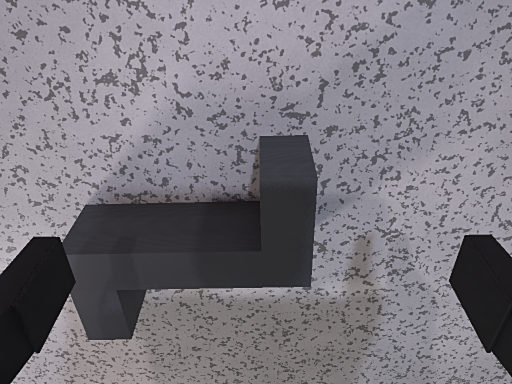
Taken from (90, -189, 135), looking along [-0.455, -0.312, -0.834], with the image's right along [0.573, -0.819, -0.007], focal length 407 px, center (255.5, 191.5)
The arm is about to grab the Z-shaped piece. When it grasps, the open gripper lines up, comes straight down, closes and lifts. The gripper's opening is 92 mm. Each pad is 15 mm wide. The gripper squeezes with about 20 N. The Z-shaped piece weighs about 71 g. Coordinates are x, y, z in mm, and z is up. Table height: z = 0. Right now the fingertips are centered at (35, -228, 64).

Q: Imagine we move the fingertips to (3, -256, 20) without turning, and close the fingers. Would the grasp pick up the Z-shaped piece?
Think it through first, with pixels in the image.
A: Open fingertips: (152, 264) and (392, 263)
Their height above the table: 20 mm
Way in: a finger hits the Z-shaped piece at (147, 288).
Answer: No

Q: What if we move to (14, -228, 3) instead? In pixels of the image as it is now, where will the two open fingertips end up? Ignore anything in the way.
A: (109, 185) and (347, 184)

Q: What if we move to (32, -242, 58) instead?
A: (123, 277) and (472, 276)

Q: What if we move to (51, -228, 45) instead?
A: (118, 174) and (475, 172)

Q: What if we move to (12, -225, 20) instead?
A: (86, 212) and (348, 210)

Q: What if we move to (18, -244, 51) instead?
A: (118, 290) and (431, 289)
